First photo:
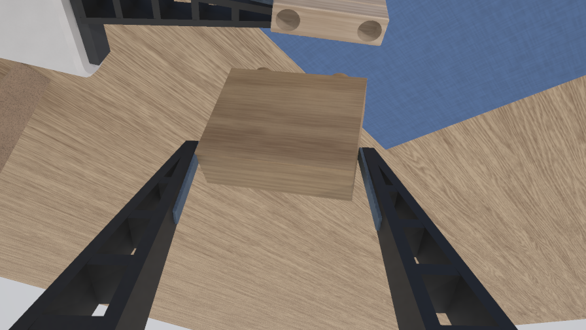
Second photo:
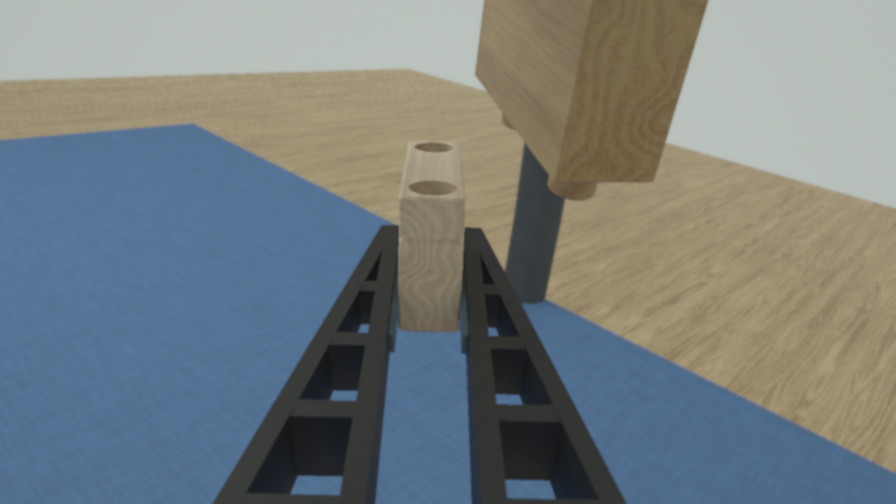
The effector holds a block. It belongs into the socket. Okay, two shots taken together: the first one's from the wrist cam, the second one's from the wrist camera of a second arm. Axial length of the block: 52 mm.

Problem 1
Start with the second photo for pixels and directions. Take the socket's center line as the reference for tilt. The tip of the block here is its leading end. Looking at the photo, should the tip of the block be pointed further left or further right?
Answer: It should be pointed further right.

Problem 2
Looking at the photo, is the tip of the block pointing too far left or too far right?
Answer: It's pointing too far left.

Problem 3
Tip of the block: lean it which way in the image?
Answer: Right

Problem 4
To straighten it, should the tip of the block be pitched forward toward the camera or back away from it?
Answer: The tip should be pitched forward toward the camera.

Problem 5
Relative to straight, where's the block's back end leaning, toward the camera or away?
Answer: It's leaning toward the camera.

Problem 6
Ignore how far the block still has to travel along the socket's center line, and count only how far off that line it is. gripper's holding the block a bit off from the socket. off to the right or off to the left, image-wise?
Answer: to the right

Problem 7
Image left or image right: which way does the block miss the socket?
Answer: Image right

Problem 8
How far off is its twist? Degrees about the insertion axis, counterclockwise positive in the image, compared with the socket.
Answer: +12

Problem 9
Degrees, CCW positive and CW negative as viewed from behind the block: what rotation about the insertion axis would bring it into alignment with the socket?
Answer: -12°

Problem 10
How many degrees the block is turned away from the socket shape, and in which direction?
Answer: 12° counterclockwise

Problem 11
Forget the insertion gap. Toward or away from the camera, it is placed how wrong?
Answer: Too much toward the camera

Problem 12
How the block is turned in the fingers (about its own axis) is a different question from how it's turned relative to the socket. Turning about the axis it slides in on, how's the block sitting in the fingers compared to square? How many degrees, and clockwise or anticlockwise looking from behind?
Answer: 7 degrees anticlockwise

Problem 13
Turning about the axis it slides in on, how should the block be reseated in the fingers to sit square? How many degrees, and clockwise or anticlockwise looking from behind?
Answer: 7 degrees clockwise
